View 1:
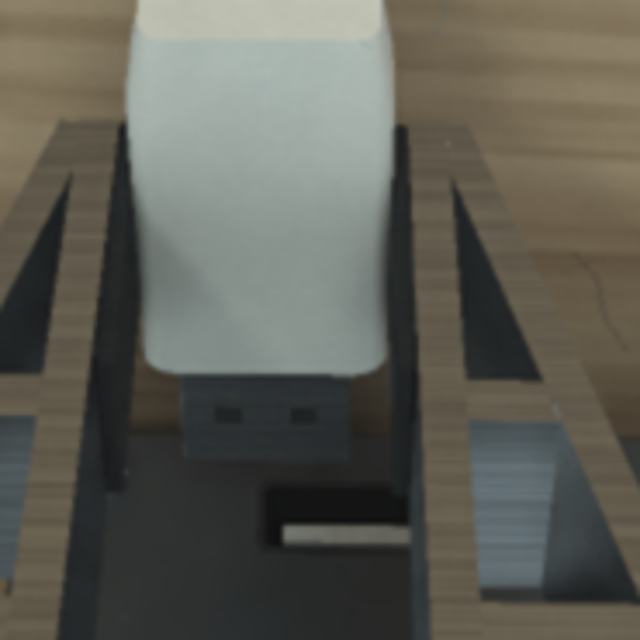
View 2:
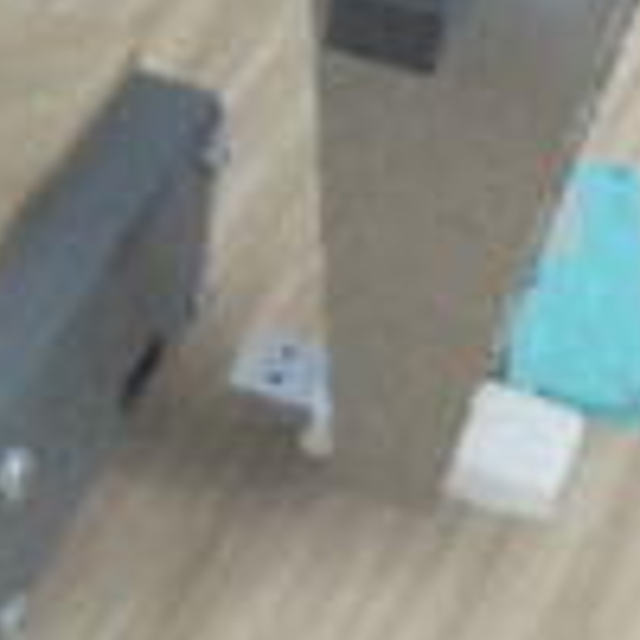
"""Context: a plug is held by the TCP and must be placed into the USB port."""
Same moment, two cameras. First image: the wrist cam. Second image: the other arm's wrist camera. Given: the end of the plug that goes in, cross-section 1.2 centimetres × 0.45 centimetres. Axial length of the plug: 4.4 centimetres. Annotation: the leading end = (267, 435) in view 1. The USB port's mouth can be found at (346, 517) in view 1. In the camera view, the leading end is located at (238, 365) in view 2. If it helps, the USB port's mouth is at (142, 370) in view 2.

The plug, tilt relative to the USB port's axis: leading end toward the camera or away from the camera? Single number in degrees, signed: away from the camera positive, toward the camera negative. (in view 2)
0
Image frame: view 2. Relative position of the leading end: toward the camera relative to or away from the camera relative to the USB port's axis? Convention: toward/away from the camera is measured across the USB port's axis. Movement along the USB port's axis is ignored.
away
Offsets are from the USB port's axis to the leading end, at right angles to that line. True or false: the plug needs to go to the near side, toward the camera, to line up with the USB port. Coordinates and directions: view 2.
True
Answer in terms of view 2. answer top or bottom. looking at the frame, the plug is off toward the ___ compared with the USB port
top
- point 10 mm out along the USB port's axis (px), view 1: (348, 439)
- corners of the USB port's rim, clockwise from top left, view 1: (265, 486), (427, 488), (429, 549), (263, 546)
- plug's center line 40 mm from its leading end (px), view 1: (260, 49)
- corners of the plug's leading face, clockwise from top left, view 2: (255, 324), (251, 351), (220, 406), (224, 380)
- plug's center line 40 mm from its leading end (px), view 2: (534, 458)
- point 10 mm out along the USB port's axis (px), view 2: (214, 393)
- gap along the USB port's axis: 11.1 mm
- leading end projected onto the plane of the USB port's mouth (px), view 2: (159, 340)
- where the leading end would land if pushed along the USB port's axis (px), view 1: (269, 521)
